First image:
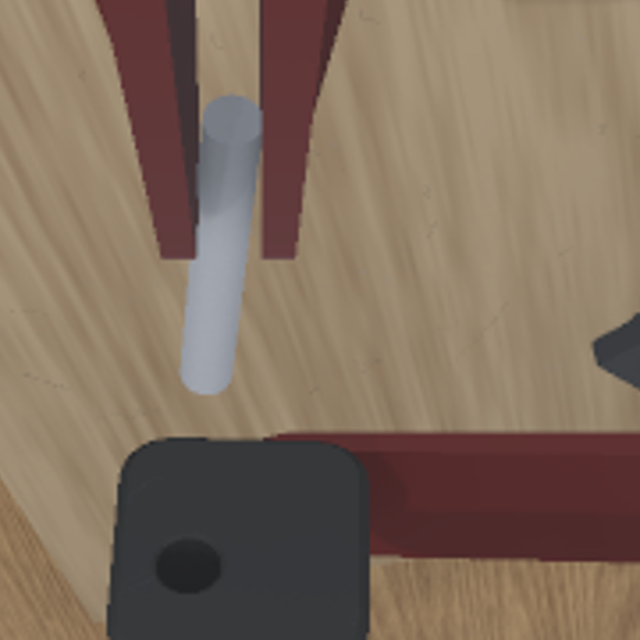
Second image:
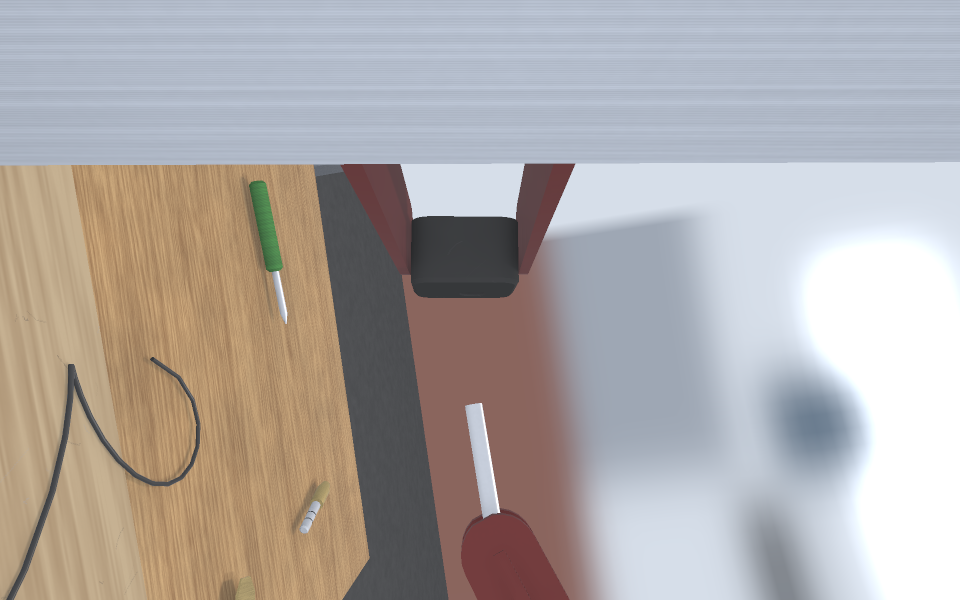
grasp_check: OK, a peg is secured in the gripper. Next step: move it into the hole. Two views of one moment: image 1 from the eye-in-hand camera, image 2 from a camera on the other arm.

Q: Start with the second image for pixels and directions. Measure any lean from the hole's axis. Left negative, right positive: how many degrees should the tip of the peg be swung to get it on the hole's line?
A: 9.1°
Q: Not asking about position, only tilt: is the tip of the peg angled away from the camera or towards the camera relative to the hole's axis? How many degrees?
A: 4.0 degrees away
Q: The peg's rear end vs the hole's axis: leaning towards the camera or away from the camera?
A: towards
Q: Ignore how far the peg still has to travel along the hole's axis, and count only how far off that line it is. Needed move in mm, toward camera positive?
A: -2.1 mm
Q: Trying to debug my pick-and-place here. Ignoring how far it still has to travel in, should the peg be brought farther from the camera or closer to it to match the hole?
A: Farther
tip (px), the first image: x=206, y=372
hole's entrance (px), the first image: x=188, y=563
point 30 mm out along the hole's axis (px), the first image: x=180, y=361
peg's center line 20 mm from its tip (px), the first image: x=220, y=242
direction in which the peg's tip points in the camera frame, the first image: [-0.08, 0.50, 0.86]
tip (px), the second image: x=473, y=404
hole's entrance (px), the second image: x=472, y=294
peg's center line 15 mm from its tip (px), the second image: x=483, y=465
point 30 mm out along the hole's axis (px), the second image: x=472, y=409
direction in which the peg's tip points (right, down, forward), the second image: [-0.16, -0.96, 0.23]
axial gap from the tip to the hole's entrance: 28.7 mm
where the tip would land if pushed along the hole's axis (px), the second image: x=472, y=292
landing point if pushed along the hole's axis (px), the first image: x=210, y=564
